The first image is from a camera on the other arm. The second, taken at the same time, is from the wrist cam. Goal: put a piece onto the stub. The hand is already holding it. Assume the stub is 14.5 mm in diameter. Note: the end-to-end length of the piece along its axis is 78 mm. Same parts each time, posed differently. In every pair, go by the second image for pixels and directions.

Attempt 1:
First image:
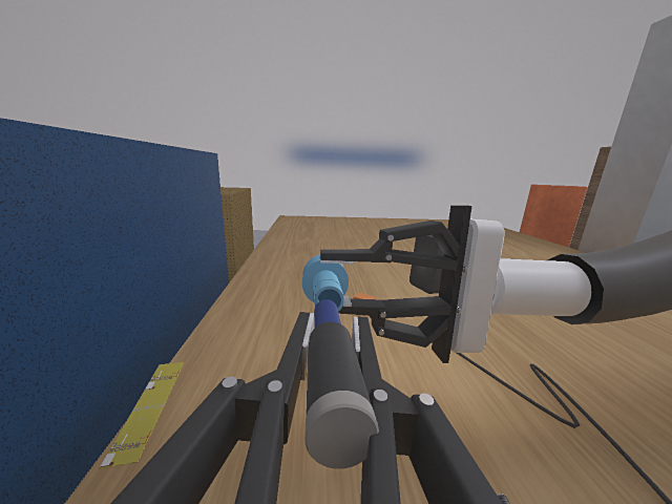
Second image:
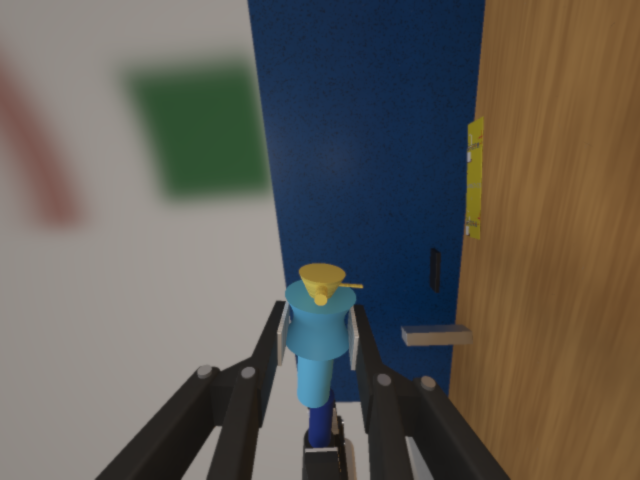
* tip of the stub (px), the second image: (322, 392)

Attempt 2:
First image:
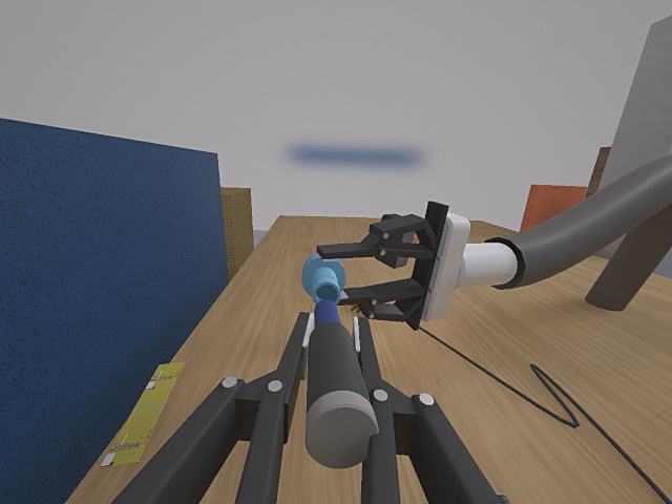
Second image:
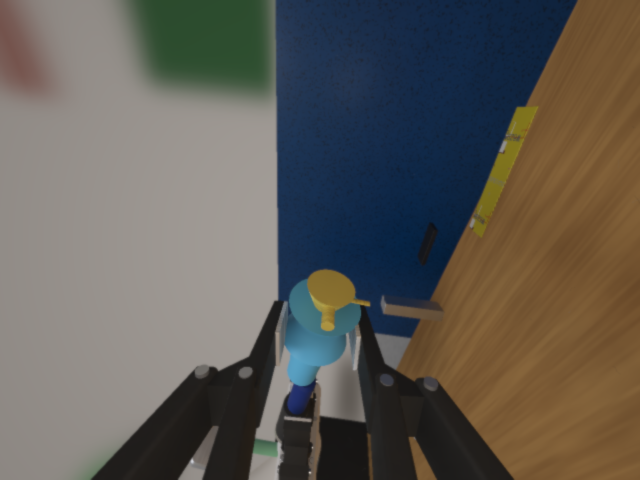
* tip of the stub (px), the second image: (306, 379)

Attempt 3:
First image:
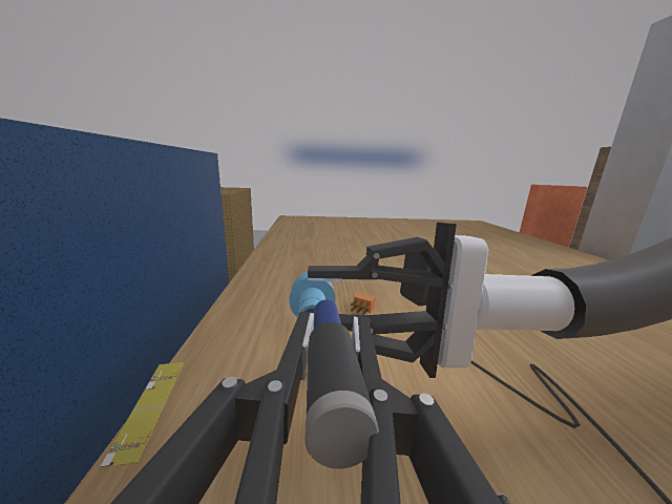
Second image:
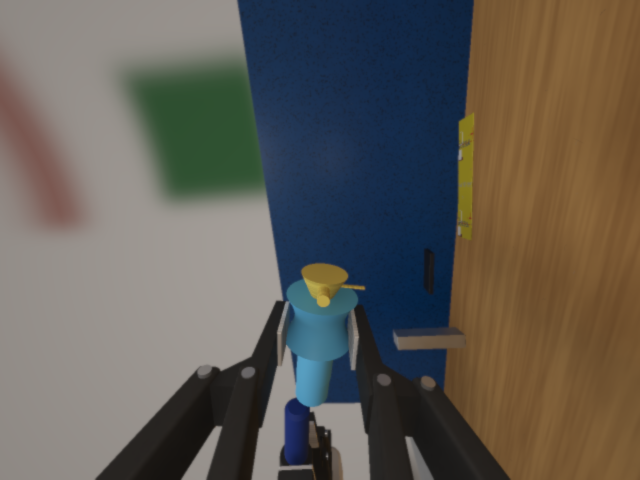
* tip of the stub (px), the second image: (297, 406)
